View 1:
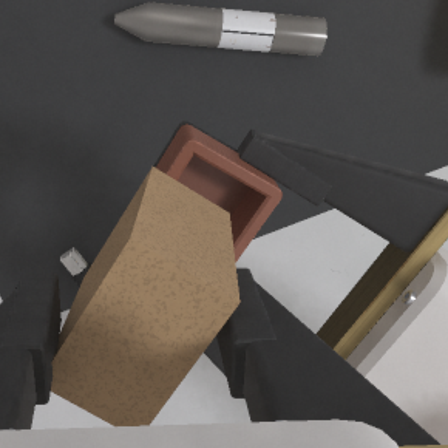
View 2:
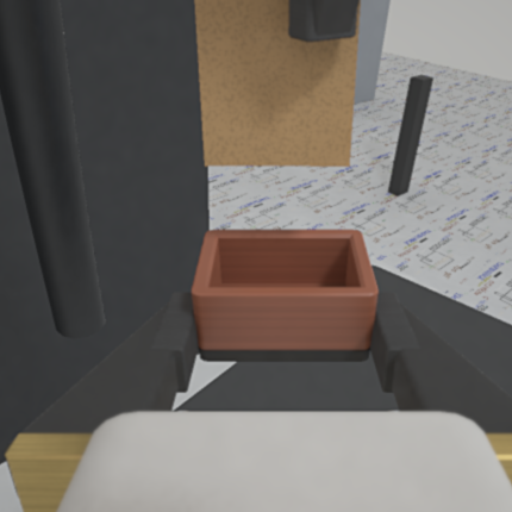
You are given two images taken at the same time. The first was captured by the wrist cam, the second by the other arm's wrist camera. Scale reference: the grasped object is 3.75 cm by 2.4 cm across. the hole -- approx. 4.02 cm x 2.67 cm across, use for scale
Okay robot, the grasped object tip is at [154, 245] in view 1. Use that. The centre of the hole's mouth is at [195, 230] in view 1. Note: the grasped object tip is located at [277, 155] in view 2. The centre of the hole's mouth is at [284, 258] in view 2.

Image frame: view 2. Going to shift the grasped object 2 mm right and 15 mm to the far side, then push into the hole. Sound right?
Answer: No. That move goes the wrong way. Swing the grasped object's rear end 8° to the near side, pivoting on its tip. Move the grasped object 2 mm right and 15 mm to the near side. Then slide it straight in.

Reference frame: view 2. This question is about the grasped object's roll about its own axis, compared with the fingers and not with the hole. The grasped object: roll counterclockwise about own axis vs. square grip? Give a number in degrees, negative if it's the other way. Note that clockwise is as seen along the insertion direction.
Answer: -32

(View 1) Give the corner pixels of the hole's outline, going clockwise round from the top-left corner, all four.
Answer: [193, 155], [267, 197], [197, 298], [126, 262]

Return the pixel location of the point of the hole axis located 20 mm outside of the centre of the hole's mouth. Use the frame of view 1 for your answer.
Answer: [202, 258]

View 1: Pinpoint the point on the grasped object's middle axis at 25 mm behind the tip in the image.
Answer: [147, 282]

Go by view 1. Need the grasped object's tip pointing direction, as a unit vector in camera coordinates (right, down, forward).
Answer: [0.08, -0.37, 0.93]

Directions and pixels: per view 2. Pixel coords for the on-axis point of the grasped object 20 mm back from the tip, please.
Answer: [277, 78]

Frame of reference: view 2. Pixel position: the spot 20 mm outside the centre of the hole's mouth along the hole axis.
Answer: [284, 192]

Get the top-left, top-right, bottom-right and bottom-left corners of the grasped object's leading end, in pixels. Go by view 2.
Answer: [215, 146], [340, 147], [349, 166], [204, 165]

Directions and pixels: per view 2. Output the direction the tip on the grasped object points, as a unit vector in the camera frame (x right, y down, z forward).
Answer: [0.00, 0.89, 0.45]

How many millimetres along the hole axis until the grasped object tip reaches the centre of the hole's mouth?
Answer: 24 mm

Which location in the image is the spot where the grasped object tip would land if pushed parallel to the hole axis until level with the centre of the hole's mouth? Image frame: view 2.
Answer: [277, 232]

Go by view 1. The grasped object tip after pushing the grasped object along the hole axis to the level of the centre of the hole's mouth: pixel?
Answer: [151, 213]

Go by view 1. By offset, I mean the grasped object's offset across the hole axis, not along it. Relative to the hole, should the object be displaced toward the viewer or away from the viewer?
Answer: Away from the viewer

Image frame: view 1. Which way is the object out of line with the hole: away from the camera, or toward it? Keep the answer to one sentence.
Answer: It is out of line toward the camera.

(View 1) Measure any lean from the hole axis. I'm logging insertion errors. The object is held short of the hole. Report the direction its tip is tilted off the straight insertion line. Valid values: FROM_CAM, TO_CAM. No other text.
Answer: FROM_CAM
